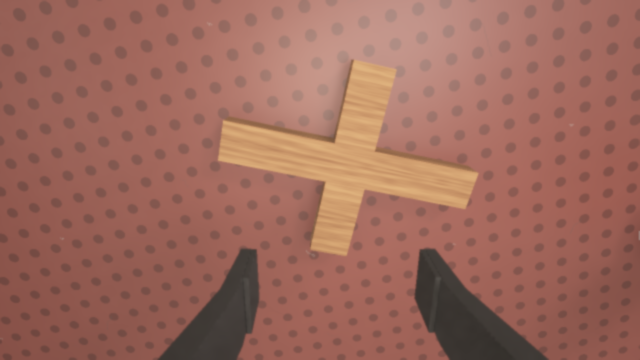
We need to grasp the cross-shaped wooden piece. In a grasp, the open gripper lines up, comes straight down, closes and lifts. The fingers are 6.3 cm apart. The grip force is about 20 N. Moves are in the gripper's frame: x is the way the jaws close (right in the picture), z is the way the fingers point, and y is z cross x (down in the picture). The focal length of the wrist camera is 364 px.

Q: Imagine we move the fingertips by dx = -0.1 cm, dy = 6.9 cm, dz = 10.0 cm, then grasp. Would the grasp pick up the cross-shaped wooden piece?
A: No

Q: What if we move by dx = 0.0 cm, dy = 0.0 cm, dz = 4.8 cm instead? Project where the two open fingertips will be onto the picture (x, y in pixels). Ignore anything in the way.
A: (271, 222) and (392, 222)

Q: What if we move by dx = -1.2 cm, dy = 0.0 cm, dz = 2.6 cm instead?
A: (239, 242) and (375, 242)

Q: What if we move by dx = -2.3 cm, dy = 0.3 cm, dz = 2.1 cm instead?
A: (214, 253) and (353, 253)
